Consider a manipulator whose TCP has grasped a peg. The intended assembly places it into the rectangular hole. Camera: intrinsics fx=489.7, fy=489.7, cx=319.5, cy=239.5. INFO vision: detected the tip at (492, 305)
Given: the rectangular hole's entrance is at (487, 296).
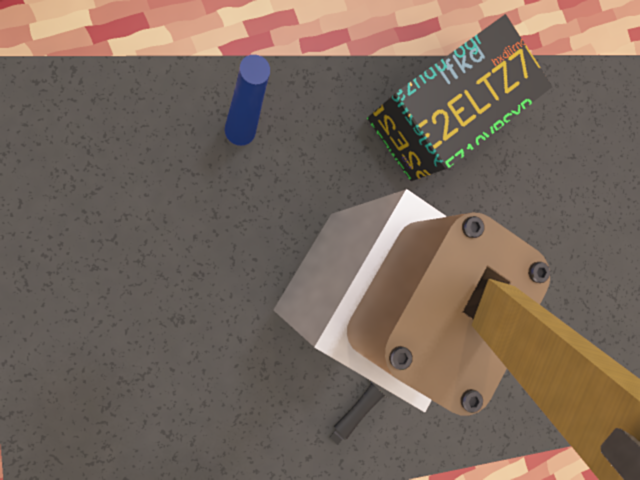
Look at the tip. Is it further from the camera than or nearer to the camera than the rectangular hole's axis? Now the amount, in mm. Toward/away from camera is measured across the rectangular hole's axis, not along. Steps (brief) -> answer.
Tip at (492, 305), rectangular hole at (487, 296)
Gap along the axis ≈ 4.7 mm
Pushed straight in, it lands at (483, 303)
Its miss has a component of 3.0 px nearer to the camera
Scale that way ≈ 3.16 px/mm
Offset = 3.0 / 3.16 = 0.9 mm
Answer: 0.9 mm nearer
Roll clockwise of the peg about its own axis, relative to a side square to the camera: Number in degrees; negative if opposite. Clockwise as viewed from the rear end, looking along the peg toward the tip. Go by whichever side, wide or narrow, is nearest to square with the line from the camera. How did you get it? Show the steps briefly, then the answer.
Across its tip, its midline runs from (484, 326) to (500, 283)
Square to the camera, that would run from (475, 321) to (509, 288)
So it's rolled about 27° anticlockwise
Answer: -27
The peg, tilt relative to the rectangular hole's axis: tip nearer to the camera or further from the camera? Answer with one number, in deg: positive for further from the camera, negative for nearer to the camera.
10
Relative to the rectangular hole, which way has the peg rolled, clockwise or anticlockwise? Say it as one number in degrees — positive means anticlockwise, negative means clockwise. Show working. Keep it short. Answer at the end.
Across its tip, its midline runs from (484, 326) to (500, 283)
Matched to the rectangular hole, that would run from (478, 324) to (506, 286)
So it's rolled about 17° anticlockwise
Answer: 17
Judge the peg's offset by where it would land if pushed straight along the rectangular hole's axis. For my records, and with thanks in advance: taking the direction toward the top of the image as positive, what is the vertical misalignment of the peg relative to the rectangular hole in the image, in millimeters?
-2.1 mm
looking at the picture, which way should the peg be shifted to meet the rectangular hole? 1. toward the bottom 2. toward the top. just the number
2
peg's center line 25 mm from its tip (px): (530, 341)
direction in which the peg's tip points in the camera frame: [0.00, -0.20, 0.98]
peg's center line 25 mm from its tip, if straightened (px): (554, 316)
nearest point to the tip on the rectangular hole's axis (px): (496, 298)
